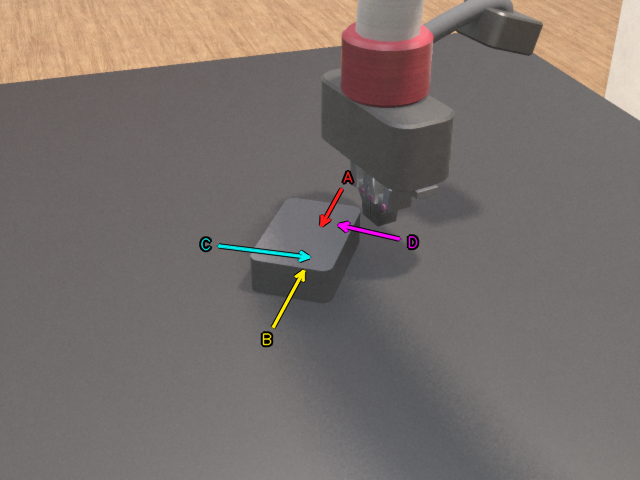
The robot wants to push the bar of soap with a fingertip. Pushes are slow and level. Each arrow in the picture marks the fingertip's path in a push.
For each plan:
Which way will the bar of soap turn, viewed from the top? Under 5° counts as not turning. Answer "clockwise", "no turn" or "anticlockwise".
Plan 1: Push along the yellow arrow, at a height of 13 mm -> no turn
